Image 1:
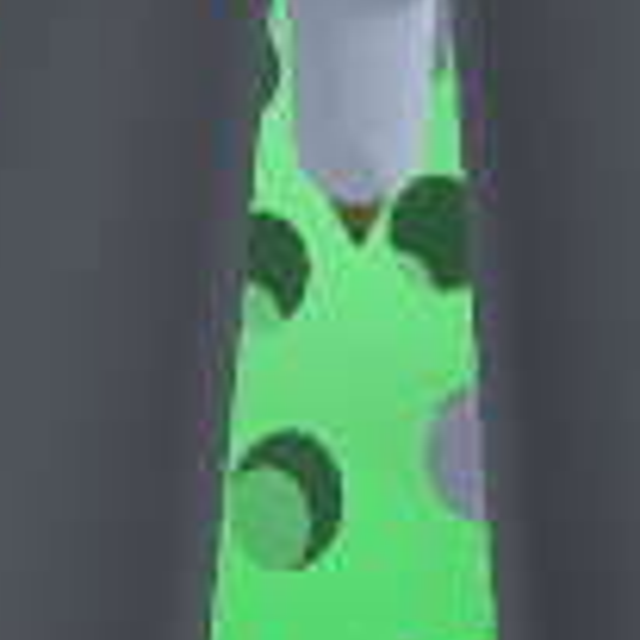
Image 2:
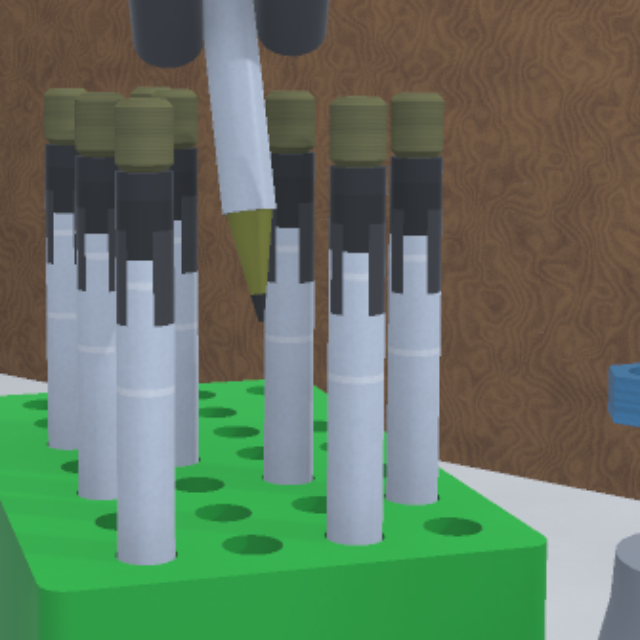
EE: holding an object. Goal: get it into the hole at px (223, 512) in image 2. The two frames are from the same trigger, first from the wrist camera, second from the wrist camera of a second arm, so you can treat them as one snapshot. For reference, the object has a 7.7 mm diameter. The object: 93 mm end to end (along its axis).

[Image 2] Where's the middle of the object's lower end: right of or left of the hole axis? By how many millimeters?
right, 5.4 mm
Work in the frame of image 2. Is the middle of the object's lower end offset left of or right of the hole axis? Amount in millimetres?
right, 5.4 mm
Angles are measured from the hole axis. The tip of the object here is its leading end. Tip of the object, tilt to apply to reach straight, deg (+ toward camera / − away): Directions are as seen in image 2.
-10°
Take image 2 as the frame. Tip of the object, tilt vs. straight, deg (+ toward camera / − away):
10°
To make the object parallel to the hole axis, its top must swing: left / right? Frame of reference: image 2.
right
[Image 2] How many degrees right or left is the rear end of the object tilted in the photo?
6° left.
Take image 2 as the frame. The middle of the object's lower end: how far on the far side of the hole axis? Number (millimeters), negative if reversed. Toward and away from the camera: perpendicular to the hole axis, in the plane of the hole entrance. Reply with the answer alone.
-2.1
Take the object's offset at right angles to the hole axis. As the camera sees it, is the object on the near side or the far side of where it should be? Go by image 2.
the near side
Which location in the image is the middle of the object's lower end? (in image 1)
(358, 240)
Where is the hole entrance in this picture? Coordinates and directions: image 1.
(256, 270)
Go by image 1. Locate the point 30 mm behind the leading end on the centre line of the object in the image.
(360, 12)
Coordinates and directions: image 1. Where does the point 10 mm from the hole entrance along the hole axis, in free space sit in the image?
(263, 246)
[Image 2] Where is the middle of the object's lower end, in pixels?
(261, 321)
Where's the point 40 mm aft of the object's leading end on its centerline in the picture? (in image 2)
(231, 44)
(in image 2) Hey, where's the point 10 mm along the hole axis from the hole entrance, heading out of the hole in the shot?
(223, 445)
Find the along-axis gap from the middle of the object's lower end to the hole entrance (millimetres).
28.5 mm
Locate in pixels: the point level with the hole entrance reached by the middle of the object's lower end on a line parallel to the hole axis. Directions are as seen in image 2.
(260, 517)
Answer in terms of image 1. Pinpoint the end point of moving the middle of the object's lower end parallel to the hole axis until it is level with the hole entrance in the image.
(322, 310)
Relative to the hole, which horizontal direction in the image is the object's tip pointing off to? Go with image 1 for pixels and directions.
Right
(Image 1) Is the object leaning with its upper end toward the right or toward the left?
Its upper end is leaning toward the left.
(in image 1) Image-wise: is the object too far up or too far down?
Too far down
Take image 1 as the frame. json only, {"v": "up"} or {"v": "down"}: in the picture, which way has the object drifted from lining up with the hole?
{"v": "down"}
